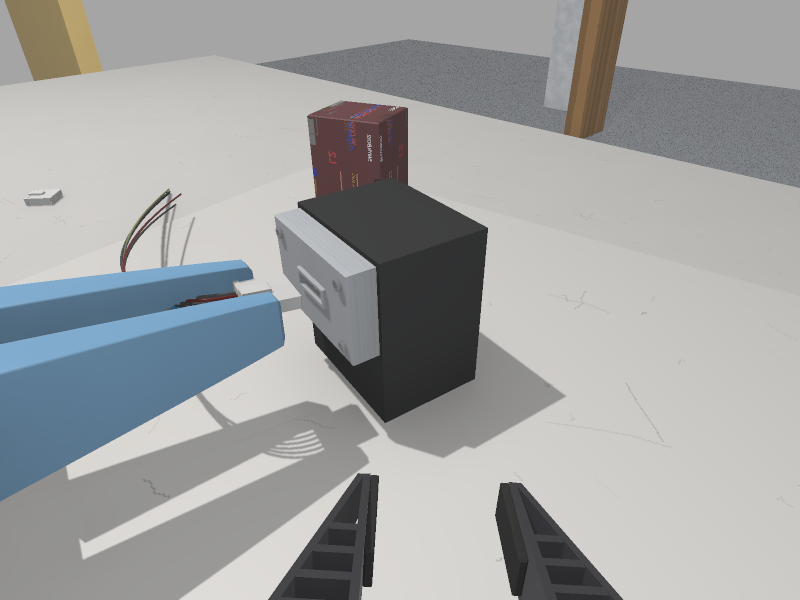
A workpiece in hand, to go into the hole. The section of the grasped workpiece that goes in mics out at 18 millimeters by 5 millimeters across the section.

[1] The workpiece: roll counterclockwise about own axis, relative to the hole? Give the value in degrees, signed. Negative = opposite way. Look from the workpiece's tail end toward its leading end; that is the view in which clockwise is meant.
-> 0

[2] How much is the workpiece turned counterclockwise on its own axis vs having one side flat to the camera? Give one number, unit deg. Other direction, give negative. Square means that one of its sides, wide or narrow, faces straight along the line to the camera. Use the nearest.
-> -31

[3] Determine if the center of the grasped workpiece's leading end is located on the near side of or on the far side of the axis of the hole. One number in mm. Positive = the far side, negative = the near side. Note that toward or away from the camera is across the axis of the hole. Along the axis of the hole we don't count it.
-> -3

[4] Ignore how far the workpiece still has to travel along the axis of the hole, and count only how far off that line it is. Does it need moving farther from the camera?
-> Yes.

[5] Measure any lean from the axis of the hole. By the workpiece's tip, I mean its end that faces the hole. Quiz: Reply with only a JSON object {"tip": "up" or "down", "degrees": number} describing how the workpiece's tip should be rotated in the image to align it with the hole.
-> {"tip": "up", "degrees": 7}

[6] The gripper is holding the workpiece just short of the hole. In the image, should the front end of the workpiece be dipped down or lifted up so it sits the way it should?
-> up

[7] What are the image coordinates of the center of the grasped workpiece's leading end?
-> (292, 290)

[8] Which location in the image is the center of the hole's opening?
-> (309, 287)

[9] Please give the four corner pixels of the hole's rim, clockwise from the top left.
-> (298, 271), (320, 292), (321, 304), (300, 283)

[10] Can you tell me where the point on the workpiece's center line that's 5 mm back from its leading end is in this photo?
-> (279, 292)

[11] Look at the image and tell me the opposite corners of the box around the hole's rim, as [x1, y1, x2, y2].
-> [298, 271, 321, 304]

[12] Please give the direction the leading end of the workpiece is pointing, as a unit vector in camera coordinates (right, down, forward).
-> [0.87, -0.21, 0.45]

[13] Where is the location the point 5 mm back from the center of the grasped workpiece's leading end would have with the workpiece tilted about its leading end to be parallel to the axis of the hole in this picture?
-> (279, 294)

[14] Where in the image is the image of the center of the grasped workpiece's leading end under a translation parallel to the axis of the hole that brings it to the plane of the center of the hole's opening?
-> (311, 284)

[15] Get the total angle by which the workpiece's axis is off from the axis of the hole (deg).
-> 7 degrees
